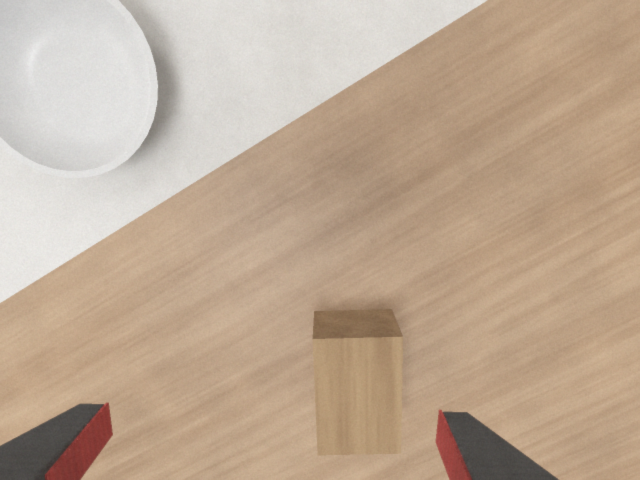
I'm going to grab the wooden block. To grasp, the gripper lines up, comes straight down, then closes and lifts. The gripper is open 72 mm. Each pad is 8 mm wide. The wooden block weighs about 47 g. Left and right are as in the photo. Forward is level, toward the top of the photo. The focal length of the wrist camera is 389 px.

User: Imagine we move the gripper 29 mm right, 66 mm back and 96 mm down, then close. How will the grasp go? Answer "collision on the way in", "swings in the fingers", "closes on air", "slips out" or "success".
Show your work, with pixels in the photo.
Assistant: Open fingertips: [288, 401] and [432, 404]
Their height above the table: 21 mm
Way in: clear.
The fingers overlap it by 9 mm from their tips.
Width at the pads: 40 mm
Once gripped, the pads press on it head-on.
Weight: about 47 g
Center of mass: [355, 379], 9 mm horizontally from the middle of where it's gripped
The pads can hold that.
Answer: success

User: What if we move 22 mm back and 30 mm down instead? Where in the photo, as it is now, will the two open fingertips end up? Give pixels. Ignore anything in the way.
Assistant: [171, 414] and [404, 419]

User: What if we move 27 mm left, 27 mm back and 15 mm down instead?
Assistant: [56, 464] and [317, 470]

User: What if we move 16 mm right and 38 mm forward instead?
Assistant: [167, 250] and [532, 258]

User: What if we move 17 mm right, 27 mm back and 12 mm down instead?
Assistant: [210, 473] and [479, 479]
